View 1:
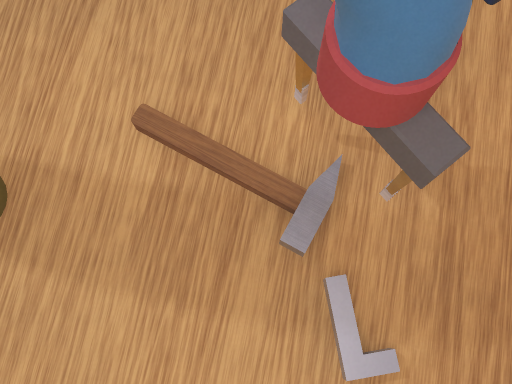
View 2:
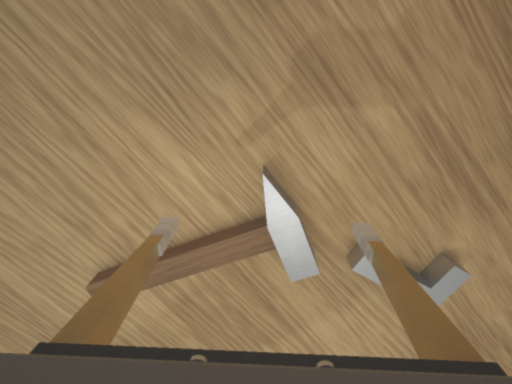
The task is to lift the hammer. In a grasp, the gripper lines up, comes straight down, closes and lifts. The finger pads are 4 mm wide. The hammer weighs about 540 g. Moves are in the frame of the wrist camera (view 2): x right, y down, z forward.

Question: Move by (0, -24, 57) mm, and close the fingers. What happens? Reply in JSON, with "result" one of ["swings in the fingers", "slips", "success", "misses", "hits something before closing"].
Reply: {"result": "swings in the fingers"}

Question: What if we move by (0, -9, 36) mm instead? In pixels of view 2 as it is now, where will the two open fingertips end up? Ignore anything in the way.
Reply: (192, 204) and (335, 208)

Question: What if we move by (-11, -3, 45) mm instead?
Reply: (180, 212) and (317, 216)

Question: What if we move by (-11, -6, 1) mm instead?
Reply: (162, 213) and (334, 217)

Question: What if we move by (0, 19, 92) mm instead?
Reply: (205, 232) and (318, 235)

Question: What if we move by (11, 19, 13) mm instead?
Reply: (201, 248) and (362, 253)

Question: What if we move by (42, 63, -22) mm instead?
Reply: (245, 342) and (446, 351)

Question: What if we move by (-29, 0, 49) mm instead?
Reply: (159, 216) and (293, 220)

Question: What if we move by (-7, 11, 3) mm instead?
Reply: (169, 239) and (340, 244)
